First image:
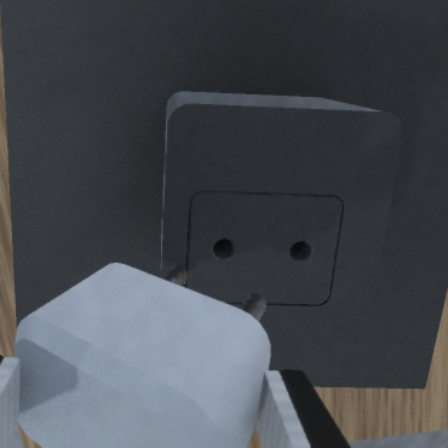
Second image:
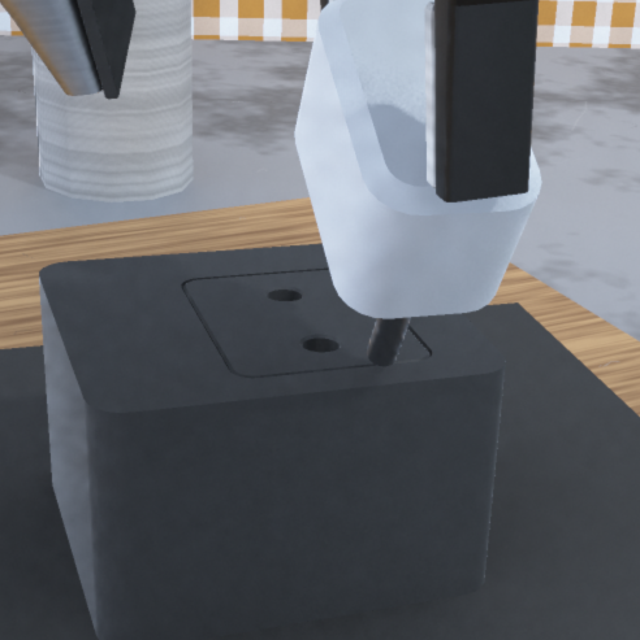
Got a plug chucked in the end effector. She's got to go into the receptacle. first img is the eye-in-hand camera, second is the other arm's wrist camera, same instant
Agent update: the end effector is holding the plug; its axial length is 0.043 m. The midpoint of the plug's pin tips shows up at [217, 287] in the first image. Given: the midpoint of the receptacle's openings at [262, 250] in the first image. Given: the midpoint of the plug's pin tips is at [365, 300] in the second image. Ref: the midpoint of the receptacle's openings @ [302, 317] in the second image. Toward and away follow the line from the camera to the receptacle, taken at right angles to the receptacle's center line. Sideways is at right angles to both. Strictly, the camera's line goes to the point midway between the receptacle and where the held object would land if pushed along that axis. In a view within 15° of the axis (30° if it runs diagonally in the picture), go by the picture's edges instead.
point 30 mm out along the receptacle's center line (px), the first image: [306, 335]
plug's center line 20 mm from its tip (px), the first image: [174, 336]
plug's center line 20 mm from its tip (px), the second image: [393, 210]
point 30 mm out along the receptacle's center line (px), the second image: [306, 121]
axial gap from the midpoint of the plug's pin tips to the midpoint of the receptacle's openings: 7.0 mm
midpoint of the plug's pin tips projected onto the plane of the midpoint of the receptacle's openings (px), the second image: [363, 345]
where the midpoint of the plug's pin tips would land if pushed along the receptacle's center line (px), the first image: [213, 270]
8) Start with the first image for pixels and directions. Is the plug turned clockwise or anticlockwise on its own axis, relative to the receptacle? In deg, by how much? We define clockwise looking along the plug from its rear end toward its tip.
2 degrees clockwise
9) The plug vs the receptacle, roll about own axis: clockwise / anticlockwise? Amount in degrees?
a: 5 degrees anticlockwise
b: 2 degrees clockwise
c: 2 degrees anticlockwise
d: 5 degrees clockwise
b
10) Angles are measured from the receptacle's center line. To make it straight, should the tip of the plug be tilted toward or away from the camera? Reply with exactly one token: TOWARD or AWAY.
TOWARD
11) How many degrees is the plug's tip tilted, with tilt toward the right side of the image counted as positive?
28°
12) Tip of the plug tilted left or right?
Right
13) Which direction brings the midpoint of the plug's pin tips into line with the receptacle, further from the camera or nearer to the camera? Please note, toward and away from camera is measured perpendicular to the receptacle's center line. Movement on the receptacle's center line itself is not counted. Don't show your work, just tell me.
nearer
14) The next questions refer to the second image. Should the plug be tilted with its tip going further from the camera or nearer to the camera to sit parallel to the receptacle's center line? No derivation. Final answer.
nearer
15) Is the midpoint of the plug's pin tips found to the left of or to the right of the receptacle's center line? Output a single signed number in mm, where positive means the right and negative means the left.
9.2
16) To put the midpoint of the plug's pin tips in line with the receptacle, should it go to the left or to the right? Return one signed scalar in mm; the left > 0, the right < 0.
9.2
